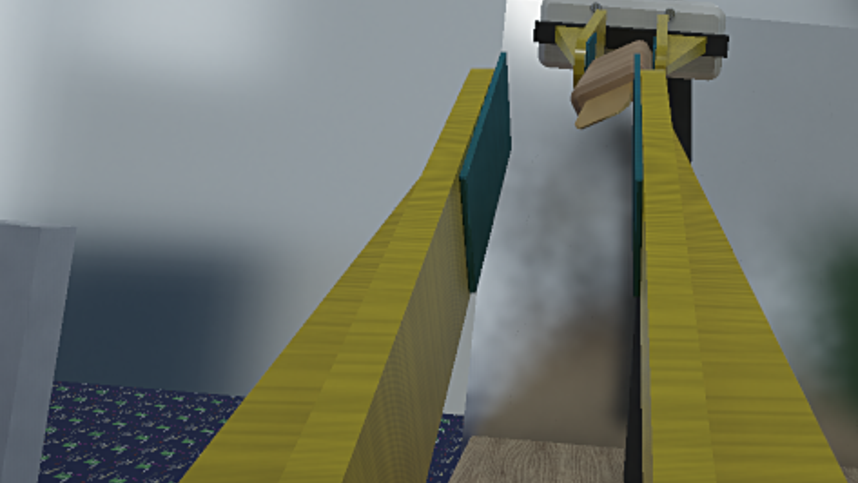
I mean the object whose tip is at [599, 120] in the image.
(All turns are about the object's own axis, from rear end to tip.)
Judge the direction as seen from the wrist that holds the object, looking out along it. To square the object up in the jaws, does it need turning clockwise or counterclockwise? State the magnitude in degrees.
counterclockwise, 28°
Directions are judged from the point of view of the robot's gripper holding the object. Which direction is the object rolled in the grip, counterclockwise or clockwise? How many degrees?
clockwise, 28°
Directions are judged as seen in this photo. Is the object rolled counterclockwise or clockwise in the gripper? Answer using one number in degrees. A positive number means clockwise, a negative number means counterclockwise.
-28
